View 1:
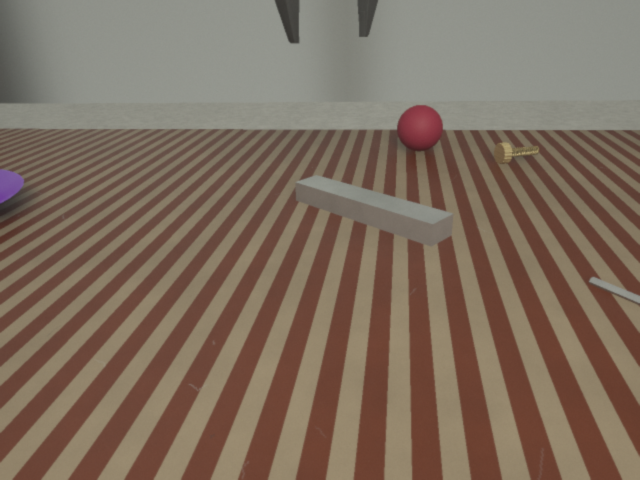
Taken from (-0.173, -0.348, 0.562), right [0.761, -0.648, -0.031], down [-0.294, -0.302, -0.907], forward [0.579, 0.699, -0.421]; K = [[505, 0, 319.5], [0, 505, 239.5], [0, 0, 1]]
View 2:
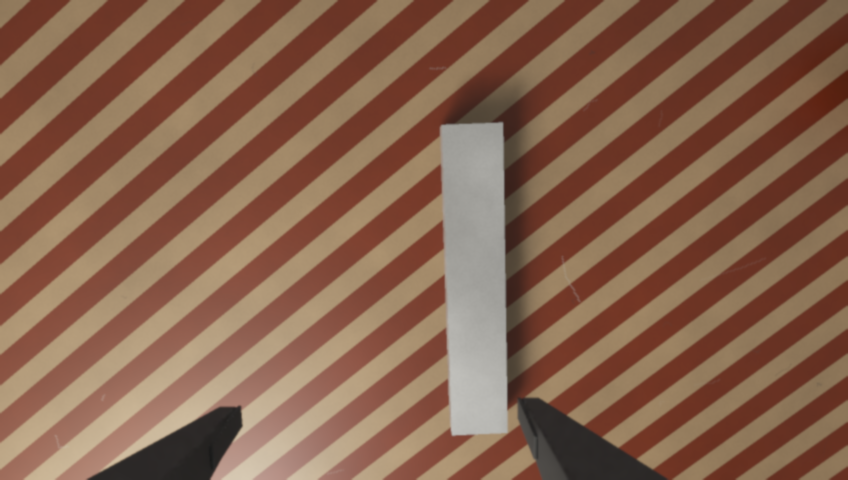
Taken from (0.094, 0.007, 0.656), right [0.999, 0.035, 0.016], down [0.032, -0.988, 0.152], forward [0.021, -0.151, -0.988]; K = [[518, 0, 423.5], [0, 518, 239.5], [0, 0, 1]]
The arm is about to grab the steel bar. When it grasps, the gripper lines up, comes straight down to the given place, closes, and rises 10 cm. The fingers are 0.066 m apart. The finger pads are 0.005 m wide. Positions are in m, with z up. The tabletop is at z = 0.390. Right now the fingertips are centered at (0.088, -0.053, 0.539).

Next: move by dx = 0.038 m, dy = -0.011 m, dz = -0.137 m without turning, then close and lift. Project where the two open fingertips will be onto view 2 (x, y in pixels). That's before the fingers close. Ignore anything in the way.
(408, 305) and (538, 301)

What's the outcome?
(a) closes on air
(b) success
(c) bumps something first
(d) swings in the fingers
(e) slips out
b
